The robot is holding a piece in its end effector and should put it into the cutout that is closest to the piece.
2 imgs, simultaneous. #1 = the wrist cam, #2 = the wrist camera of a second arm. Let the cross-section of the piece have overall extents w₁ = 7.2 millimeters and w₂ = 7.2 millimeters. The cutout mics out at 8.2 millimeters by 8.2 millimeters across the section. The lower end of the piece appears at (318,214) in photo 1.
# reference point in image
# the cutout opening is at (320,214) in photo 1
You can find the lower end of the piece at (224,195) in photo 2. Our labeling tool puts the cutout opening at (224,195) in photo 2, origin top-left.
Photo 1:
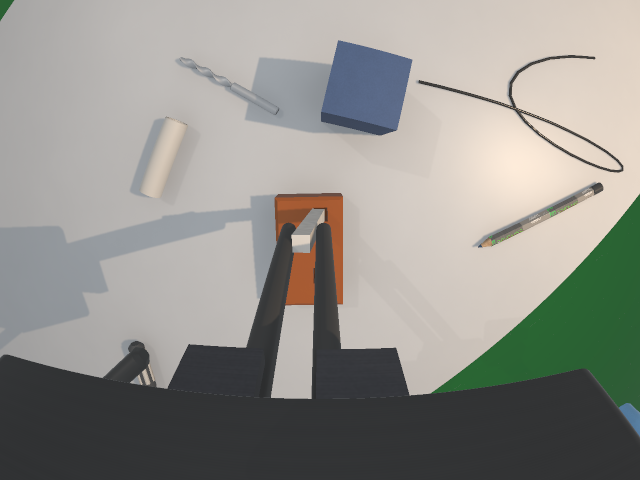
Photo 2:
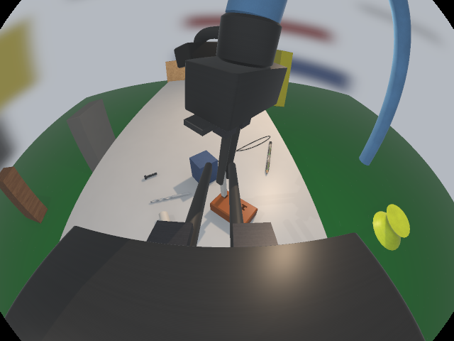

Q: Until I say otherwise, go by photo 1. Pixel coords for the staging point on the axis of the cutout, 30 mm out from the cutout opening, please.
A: (320,224)
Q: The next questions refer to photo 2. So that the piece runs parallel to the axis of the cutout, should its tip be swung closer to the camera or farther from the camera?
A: Closer
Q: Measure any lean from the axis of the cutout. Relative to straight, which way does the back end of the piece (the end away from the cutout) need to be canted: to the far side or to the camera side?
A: Far side
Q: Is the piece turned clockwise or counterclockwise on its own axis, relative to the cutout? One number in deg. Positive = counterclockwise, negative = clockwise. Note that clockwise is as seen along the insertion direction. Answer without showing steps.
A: -1
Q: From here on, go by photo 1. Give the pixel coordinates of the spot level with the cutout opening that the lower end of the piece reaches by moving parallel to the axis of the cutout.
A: (318,214)
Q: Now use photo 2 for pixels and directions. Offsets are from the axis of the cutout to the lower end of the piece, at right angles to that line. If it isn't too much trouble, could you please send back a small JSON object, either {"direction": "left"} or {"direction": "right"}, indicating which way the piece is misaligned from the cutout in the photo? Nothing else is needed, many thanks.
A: {"direction": "left"}
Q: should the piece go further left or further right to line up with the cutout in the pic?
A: further right
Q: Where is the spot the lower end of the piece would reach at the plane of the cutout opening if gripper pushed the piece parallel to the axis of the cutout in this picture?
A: (224,196)
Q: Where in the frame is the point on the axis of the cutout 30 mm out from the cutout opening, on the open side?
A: (225,184)
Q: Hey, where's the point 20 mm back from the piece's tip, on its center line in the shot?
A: (223,188)
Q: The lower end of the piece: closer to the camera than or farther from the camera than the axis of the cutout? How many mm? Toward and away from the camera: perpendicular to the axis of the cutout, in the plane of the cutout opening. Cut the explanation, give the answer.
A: 1 mm closer
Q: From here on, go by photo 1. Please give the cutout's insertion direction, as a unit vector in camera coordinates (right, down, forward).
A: [0.00, -0.24, 0.97]
